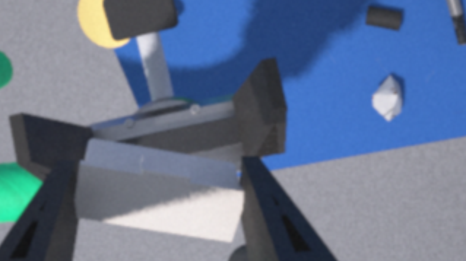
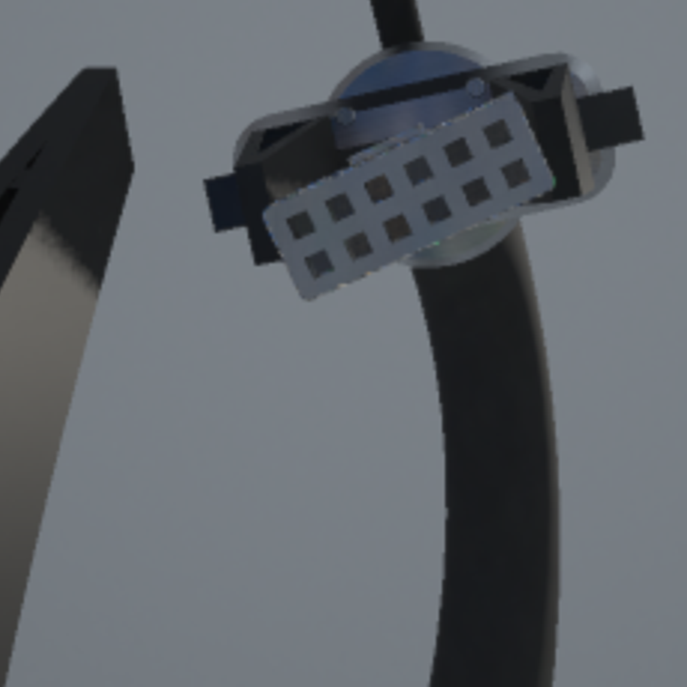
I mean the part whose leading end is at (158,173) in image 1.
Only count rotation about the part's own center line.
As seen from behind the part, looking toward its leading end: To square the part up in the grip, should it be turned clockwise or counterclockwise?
Counterclockwise

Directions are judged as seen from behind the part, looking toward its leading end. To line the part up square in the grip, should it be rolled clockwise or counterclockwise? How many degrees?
Counterclockwise, 12.6°
